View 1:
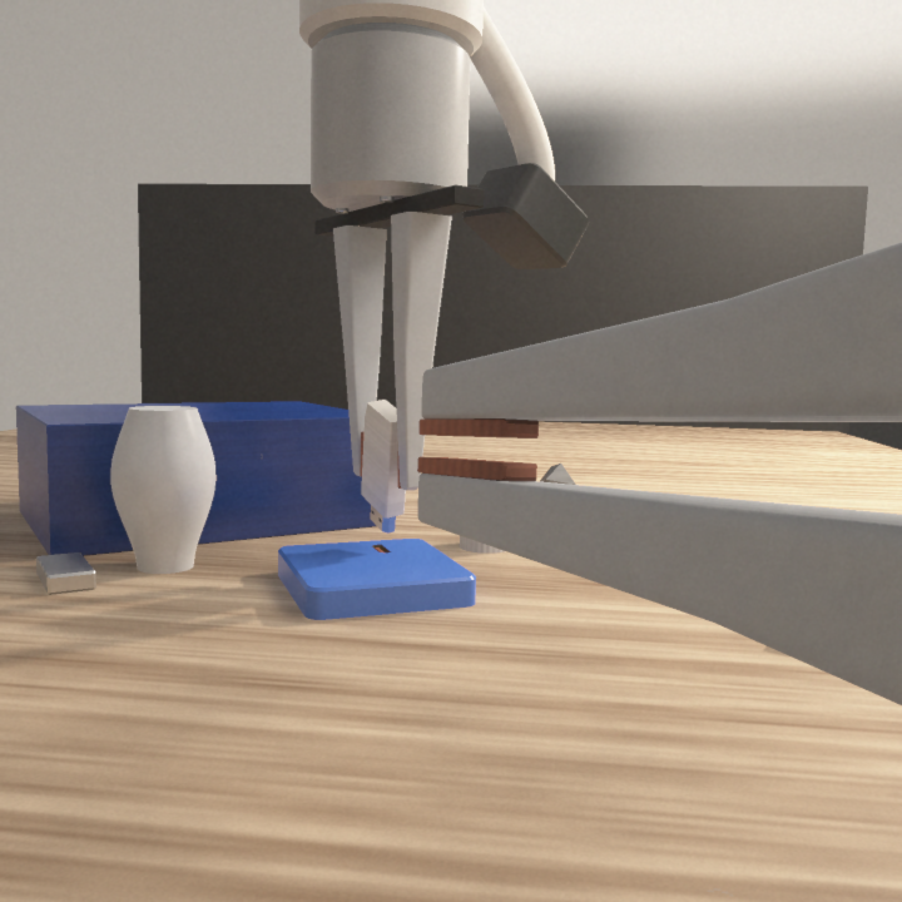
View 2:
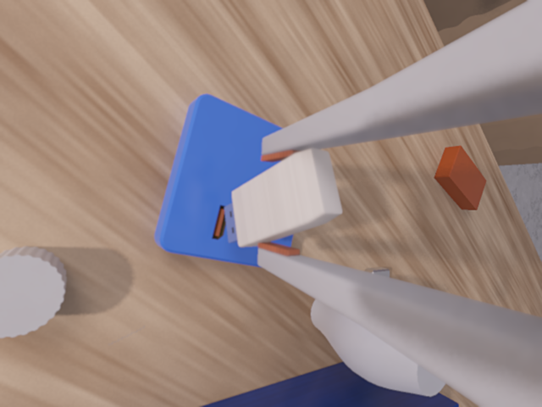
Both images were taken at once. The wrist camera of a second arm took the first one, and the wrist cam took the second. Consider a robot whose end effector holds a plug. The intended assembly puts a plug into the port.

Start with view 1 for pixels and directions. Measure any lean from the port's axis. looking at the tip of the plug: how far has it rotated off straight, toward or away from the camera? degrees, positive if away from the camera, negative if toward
+21°
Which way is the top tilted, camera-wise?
Toward the camera.
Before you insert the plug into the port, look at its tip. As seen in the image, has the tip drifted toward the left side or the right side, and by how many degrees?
The left side, 2 degrees
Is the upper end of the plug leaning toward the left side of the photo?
No
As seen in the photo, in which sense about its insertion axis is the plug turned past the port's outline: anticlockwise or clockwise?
anticlockwise
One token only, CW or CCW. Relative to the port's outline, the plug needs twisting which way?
CW
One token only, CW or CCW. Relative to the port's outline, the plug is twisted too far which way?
CCW
